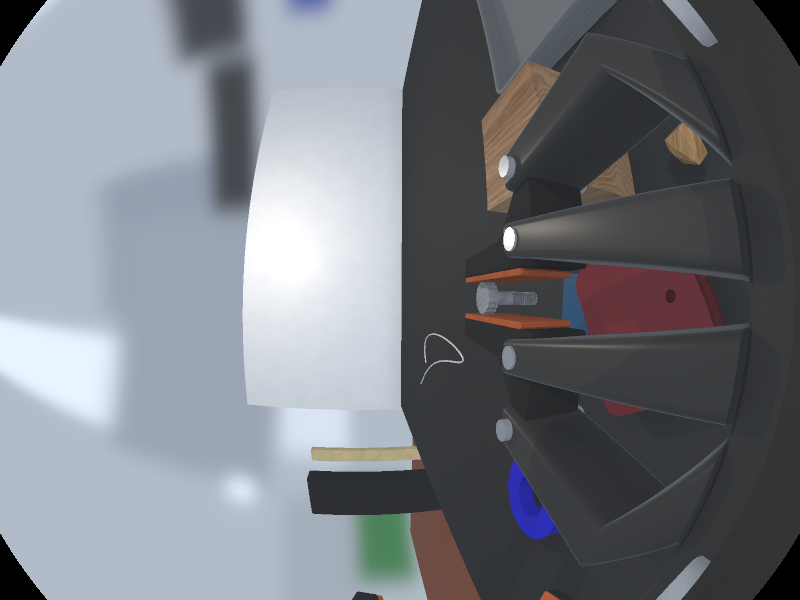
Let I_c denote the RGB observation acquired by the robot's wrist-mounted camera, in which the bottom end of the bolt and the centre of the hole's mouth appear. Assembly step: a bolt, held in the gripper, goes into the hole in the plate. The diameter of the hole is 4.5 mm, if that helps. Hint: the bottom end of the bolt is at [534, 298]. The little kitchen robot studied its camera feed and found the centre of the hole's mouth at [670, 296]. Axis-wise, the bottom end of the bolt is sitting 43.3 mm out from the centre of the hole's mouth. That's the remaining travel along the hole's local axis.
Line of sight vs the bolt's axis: 57°
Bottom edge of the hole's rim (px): [670, 303]
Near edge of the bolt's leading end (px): [537, 298]
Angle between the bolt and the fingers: 90°
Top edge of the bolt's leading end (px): [534, 292]
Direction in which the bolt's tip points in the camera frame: [0.99, 0.01, 0.12]

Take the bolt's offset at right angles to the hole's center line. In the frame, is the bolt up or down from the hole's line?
It's down from the line in the frame.
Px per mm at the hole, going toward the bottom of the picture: 3.1

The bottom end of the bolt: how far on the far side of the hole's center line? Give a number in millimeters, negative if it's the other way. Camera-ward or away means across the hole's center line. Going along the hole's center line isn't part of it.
24
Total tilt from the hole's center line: 0°
